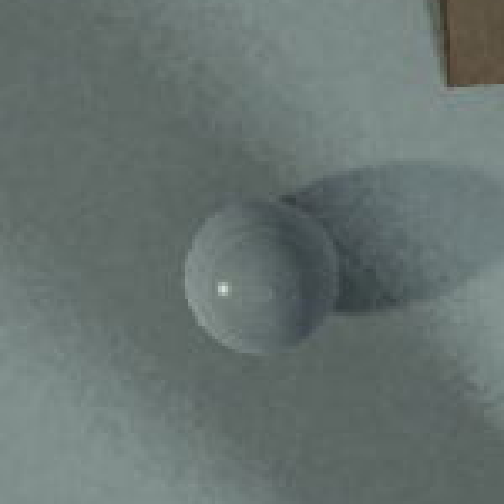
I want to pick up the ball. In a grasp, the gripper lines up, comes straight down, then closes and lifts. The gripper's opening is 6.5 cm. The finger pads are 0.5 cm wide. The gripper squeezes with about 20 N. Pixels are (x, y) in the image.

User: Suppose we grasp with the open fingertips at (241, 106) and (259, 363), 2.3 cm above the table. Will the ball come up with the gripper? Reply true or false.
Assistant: true
